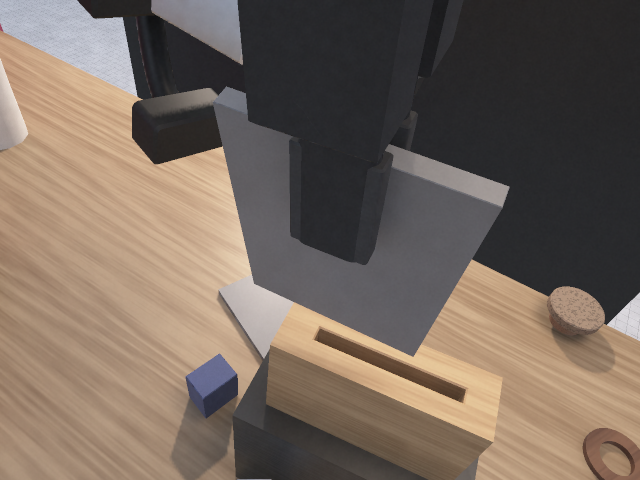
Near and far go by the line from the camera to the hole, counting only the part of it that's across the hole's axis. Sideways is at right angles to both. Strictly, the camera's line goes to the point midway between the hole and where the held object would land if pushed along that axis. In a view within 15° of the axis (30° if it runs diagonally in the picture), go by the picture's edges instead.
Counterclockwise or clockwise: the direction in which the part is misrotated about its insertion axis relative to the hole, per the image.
clockwise

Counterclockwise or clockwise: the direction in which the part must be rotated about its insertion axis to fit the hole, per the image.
counterclockwise

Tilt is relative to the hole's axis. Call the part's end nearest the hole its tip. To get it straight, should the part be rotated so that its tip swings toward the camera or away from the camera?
Toward the camera

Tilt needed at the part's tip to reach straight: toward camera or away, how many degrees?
Toward, 13°

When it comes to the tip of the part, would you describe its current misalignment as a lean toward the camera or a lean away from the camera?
Away

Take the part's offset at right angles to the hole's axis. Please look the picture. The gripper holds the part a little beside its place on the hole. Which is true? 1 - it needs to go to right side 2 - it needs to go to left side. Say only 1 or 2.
1

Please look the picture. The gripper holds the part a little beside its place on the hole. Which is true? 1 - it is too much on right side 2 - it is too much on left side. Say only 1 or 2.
2
